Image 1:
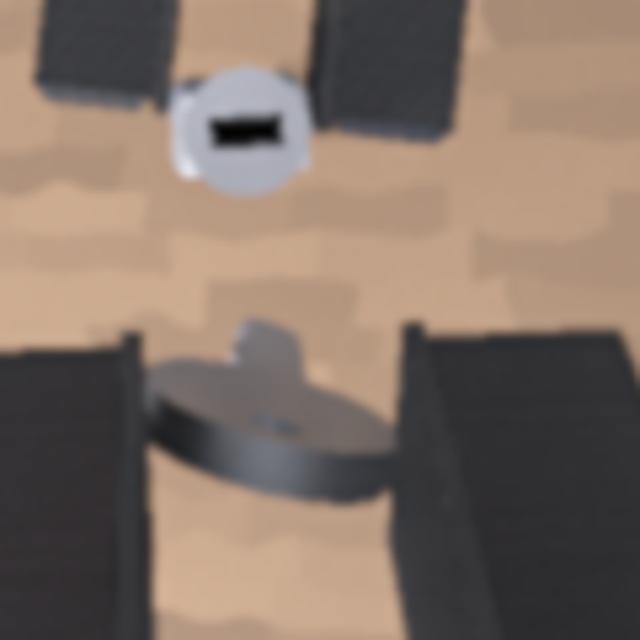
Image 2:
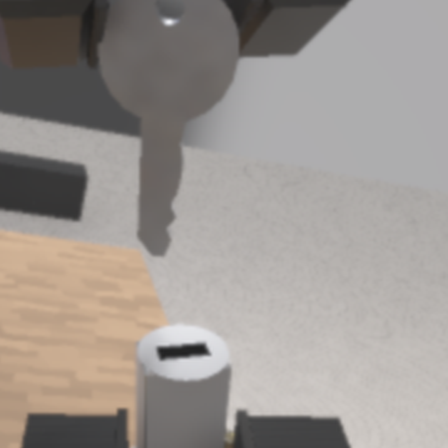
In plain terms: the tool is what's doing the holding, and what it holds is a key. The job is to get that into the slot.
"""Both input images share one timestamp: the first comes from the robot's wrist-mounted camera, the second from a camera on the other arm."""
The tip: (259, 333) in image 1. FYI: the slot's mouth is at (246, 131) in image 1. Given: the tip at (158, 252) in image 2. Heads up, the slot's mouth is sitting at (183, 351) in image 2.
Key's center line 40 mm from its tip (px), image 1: (269, 463)
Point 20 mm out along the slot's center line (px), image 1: (255, 141)
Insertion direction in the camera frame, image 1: [0.02, 0.01, 1.00]
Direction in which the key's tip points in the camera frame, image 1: [0.05, -0.03, 1.00]
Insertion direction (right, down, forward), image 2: [0.01, 0.86, 0.50]
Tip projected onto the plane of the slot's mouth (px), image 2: (158, 282)
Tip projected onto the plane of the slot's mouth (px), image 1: (256, 323)

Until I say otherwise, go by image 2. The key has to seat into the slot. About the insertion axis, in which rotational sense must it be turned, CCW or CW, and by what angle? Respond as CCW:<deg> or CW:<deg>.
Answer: CCW:17.0

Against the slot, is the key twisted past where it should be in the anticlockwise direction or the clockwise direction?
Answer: clockwise

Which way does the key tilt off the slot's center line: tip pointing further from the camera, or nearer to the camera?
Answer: Nearer

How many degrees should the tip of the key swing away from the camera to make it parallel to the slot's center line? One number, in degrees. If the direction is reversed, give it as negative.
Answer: +2.7

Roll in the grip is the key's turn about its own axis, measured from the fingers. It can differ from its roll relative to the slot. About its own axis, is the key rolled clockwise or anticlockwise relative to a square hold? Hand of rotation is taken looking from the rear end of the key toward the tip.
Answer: Clockwise

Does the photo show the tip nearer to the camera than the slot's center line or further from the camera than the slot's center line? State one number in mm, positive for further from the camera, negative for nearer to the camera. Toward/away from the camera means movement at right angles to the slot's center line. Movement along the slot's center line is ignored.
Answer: +18.6

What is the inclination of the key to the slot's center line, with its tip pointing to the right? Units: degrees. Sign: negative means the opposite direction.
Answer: -1.4

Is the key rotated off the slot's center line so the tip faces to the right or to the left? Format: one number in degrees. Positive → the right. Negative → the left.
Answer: -1.4

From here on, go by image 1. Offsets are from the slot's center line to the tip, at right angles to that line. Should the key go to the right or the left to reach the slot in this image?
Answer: The left

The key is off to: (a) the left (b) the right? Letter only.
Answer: b

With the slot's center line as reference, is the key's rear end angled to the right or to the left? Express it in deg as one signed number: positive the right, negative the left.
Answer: -1.9

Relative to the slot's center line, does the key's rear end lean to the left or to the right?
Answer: Left
